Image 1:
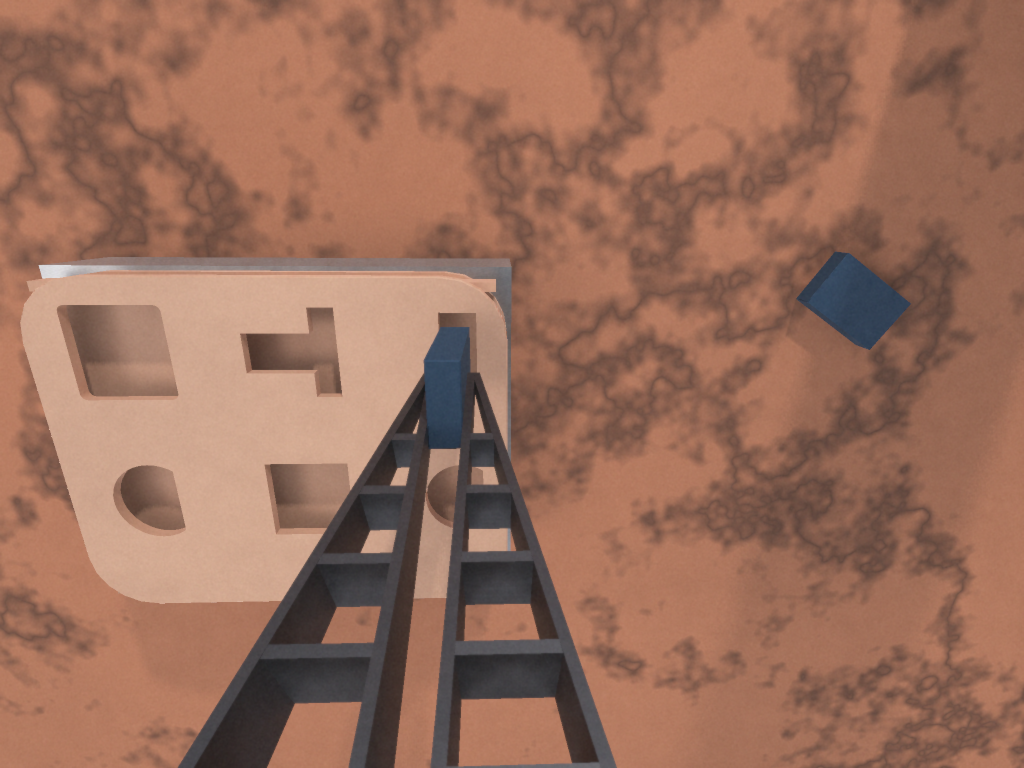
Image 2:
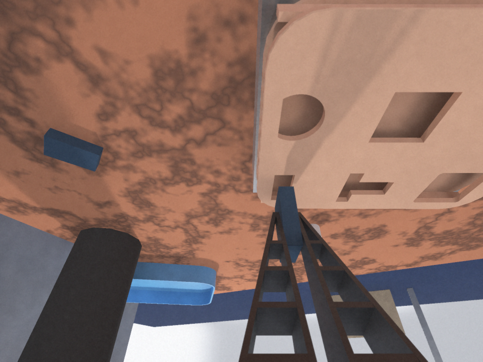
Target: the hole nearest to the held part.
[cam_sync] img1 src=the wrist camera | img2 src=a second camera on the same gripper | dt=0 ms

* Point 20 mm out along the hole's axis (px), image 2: (285, 217)
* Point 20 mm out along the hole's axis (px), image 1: (452, 372)
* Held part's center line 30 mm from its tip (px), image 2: (289, 245)
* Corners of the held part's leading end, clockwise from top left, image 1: (440, 326), (469, 326), (471, 398), (443, 398)
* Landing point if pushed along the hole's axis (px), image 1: (458, 356)
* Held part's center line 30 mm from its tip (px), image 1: (446, 399)
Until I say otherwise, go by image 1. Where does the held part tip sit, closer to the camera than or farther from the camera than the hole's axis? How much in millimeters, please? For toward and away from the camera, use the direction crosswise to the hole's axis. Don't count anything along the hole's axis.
Farther, 1 mm
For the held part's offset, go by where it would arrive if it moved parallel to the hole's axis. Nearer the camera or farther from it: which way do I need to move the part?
Nearer the camera.
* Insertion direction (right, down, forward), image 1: [-0.04, -0.32, 0.95]
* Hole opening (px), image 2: (282, 188)
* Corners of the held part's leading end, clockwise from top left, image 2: (278, 185), (293, 185), (288, 207), (274, 207)
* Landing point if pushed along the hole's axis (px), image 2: (282, 187)
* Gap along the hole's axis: 8 mm
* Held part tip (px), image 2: (283, 197)
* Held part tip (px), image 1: (456, 363)
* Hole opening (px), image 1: (458, 353)
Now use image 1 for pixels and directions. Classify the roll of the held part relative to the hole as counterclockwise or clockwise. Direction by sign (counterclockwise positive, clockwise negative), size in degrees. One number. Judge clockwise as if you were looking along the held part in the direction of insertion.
0
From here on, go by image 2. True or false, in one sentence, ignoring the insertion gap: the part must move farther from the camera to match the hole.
True, it must move farther from the camera.
